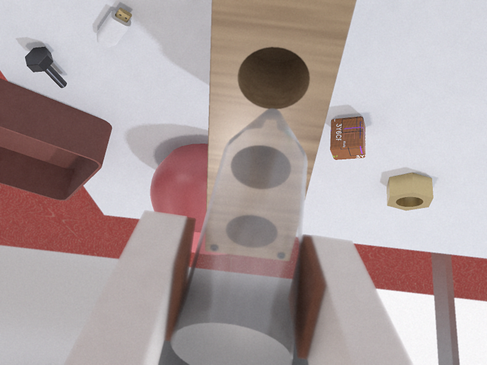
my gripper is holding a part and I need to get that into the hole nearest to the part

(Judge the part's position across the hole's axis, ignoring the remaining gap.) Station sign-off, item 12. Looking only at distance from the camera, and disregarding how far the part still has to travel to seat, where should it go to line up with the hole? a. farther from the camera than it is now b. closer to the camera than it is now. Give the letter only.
a

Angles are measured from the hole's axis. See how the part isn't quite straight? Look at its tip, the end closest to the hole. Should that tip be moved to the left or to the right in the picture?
Left

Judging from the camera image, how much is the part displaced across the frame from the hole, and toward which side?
0.8 mm toward the right
